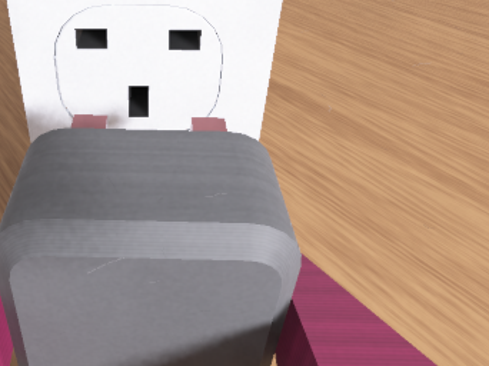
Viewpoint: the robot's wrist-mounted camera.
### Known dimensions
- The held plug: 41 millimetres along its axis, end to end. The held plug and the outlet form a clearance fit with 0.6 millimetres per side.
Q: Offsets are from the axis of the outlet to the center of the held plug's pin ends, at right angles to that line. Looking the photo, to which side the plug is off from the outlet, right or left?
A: Right

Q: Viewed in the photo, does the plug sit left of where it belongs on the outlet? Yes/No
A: No

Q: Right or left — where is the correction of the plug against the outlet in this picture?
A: Left

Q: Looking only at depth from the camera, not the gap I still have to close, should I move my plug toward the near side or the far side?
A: Toward the near side.

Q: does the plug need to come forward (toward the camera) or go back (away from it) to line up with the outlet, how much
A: forward, 4.2 mm
